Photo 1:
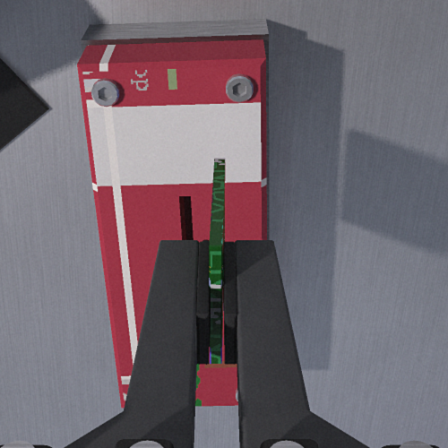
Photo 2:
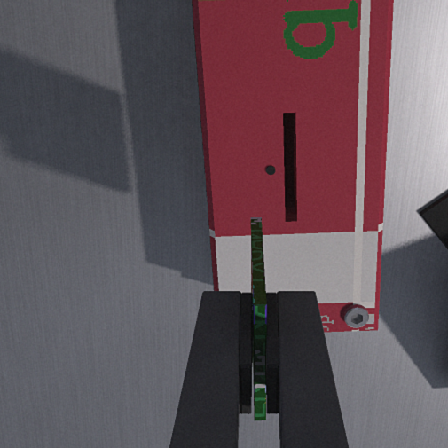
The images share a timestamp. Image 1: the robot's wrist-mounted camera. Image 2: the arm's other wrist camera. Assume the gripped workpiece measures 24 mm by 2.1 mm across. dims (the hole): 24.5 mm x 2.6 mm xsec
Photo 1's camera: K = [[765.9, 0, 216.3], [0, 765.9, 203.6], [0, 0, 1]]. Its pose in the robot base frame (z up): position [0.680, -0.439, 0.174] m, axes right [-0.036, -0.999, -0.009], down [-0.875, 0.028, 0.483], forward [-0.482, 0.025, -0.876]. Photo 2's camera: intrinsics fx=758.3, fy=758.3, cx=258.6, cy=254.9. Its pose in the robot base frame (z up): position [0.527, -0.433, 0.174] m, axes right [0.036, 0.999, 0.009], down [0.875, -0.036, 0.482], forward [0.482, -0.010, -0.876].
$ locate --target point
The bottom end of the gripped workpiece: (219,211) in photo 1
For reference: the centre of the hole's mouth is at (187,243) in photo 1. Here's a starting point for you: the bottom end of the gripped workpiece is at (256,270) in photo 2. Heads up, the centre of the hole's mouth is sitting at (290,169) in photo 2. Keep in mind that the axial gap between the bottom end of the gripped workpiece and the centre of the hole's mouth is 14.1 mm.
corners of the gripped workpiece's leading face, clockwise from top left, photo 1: (214,157), (225,157), (224,262), (214,262)
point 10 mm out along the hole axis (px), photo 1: (185,268)
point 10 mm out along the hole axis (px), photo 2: (292,188)
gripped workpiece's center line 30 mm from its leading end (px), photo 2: (259,358)
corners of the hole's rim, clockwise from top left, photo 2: (282,112), (295,112), (297,221), (285,221)
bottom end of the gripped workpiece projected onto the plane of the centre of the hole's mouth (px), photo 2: (255,238)
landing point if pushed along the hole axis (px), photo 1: (220,179)

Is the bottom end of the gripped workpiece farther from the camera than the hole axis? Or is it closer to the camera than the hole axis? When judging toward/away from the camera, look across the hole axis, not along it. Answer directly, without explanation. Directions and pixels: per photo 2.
farther

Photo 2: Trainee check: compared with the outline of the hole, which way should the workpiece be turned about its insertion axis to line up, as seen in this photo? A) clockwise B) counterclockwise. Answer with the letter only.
B

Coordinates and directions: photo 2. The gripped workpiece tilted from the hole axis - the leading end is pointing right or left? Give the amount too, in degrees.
left, 1 deg

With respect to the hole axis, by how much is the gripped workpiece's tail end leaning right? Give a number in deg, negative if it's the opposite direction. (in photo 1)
-1

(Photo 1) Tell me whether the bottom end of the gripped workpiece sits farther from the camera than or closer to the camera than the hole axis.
closer

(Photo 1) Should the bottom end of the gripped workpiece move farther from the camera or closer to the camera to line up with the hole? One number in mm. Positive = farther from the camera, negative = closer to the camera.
+16.6

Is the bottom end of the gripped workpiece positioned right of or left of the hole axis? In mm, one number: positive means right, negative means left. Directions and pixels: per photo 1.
+6.4

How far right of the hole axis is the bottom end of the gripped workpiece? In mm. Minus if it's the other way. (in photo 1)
+6.4
